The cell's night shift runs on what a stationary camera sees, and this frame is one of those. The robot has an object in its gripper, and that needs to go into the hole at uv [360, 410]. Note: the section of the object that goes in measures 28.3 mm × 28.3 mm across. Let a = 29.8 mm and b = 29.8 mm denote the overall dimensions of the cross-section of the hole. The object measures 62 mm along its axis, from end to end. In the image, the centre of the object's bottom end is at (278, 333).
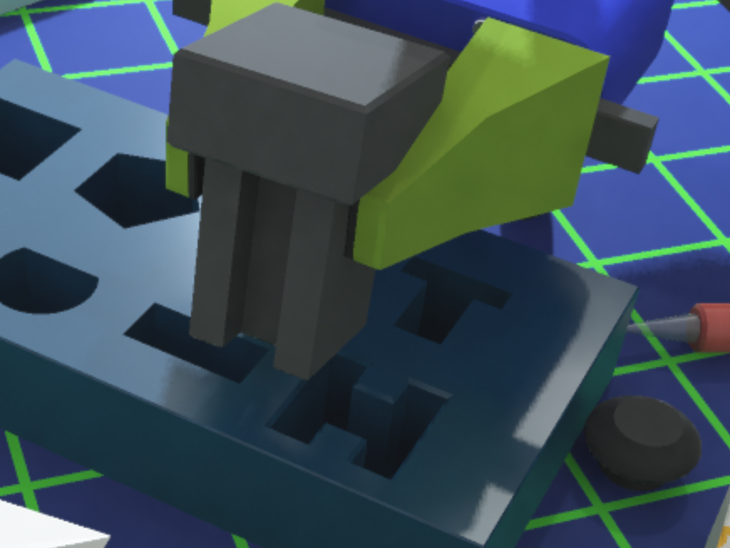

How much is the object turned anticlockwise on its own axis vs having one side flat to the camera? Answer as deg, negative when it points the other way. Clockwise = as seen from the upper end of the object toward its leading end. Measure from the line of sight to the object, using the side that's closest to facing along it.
-24
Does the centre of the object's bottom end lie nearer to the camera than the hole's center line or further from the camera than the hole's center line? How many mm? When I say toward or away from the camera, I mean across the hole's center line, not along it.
1.5 mm further
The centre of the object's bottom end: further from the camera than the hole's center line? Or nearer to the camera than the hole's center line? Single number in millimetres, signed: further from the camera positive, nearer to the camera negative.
1.5
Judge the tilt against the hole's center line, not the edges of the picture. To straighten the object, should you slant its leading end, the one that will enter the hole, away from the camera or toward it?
away
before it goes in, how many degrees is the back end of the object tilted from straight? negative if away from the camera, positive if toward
-11°
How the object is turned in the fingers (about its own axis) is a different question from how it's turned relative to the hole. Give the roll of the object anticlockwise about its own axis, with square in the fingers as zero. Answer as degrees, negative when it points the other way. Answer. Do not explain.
0
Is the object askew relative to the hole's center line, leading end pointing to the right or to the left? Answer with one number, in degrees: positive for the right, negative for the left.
-2
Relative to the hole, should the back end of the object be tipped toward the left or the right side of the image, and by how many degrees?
Toward the left side, 2 degrees
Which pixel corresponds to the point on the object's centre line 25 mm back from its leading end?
(293, 228)
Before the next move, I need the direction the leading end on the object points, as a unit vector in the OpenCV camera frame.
[-0.13, 0.81, 0.58]
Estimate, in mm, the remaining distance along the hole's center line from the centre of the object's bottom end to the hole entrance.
18.7 mm
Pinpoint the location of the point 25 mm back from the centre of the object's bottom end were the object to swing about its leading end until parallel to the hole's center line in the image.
(285, 239)
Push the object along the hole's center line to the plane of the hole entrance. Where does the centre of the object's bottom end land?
(274, 396)
